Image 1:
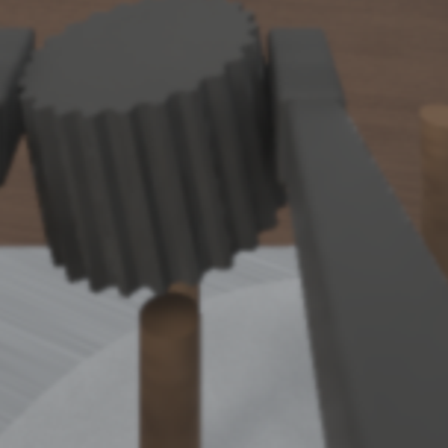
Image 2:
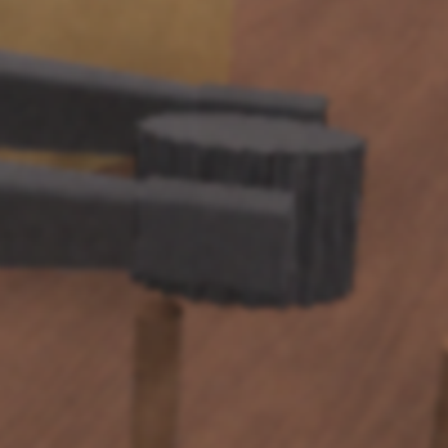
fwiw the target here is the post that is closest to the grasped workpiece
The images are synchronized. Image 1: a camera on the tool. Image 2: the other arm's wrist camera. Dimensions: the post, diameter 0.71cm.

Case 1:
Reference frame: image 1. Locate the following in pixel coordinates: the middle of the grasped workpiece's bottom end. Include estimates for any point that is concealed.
(169, 204)
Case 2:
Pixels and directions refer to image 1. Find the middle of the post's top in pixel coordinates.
(169, 314)
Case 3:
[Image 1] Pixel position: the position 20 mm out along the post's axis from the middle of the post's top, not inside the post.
(169, 138)
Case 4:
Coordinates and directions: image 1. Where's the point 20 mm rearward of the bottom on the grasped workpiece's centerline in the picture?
(137, 49)
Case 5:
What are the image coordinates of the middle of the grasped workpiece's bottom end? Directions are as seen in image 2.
(240, 279)
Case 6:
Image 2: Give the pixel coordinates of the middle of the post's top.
(158, 309)
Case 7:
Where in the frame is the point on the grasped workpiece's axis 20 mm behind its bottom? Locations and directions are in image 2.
(251, 134)
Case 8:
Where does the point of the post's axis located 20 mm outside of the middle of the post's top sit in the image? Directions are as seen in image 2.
(164, 174)
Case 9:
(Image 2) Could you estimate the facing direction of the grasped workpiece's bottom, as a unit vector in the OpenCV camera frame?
[-0.09, 0.95, 0.29]
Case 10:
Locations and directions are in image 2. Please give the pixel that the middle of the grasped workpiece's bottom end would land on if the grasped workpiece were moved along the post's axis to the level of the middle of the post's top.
(237, 317)
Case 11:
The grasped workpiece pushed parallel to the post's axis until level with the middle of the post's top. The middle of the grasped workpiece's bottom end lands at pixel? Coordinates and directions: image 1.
(169, 249)
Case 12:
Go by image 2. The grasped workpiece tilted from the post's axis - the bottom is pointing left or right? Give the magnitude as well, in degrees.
Left, 1.2°
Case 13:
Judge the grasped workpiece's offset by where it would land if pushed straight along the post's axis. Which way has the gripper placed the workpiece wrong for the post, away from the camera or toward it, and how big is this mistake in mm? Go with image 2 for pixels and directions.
Toward the camera, 1.1 mm.
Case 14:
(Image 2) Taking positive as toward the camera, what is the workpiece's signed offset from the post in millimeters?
+1.1 mm
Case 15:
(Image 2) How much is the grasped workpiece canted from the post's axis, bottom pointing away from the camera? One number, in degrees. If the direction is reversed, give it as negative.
-11.1
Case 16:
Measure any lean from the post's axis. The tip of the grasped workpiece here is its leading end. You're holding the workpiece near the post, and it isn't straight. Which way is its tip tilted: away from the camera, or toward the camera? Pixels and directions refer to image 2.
toward
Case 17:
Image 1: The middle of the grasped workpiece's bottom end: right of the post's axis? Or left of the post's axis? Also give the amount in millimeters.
Left, 0.1 mm
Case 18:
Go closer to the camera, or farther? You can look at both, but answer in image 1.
Closer.
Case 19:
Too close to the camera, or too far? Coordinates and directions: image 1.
Too far.
